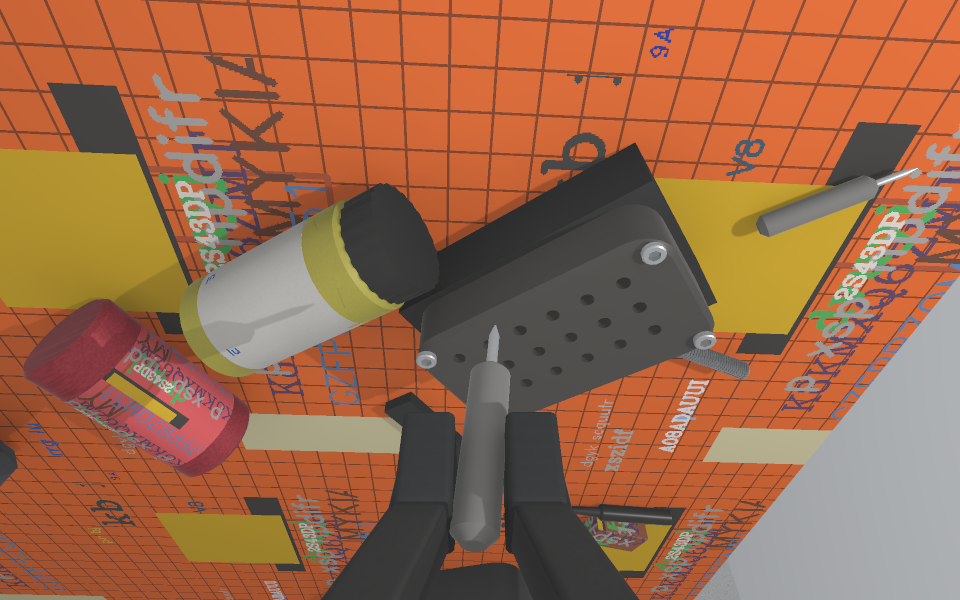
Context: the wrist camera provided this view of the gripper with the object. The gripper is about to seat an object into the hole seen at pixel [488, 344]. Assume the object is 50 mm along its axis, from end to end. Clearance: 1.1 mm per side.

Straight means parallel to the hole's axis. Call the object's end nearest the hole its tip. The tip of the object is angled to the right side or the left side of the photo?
It is angled to the right side.
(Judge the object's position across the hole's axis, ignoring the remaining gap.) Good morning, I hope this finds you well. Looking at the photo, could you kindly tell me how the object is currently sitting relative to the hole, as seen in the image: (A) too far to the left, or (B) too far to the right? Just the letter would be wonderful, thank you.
B
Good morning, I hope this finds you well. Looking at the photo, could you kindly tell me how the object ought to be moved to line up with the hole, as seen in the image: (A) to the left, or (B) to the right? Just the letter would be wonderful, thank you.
A
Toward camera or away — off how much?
42.0 mm toward the camera.
